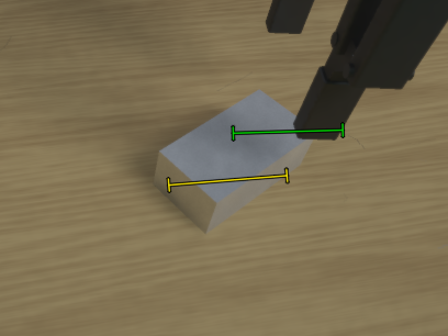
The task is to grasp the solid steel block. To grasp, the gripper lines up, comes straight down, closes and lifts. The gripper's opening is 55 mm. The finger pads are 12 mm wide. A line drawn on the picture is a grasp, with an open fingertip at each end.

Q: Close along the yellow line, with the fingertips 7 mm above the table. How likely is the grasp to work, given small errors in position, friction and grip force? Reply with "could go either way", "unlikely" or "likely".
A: unlikely
